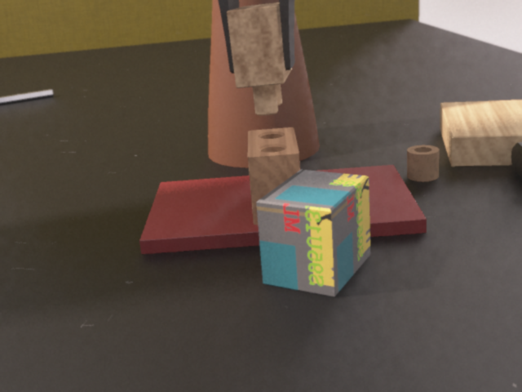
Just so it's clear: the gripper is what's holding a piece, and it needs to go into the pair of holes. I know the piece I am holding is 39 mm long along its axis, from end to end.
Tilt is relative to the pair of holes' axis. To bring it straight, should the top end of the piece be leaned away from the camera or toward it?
Lean it 4 degrees toward the camera.
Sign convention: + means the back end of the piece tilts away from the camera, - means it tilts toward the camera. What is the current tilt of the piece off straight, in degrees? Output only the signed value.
+4
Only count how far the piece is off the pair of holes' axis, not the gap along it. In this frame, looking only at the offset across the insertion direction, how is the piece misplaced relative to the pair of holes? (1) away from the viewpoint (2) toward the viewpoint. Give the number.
2
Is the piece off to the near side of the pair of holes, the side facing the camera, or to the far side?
near
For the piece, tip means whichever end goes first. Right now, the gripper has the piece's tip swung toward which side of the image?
Right
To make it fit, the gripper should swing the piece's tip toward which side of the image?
Left
